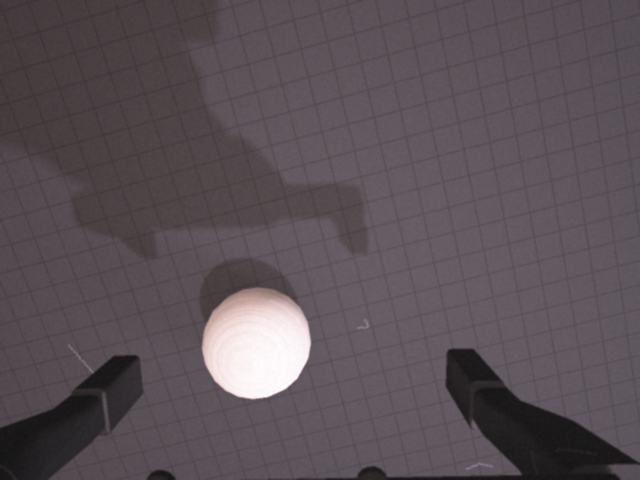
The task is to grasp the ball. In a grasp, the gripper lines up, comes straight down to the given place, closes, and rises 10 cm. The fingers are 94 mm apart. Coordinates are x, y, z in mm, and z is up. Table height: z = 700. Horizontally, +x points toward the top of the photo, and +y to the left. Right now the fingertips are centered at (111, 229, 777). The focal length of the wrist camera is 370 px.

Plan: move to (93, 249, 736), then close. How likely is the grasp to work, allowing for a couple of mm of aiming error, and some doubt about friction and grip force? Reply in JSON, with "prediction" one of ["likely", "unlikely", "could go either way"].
{"prediction": "could go either way"}

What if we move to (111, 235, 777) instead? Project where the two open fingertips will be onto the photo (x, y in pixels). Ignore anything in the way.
(124, 374) and (427, 368)

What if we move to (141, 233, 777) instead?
(121, 282) and (437, 275)

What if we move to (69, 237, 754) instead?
(159, 443) and (399, 439)

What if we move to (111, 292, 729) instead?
(51, 318) and (264, 313)

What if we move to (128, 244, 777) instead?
(88, 324) and (398, 318)

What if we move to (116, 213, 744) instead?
(222, 320) and (459, 315)
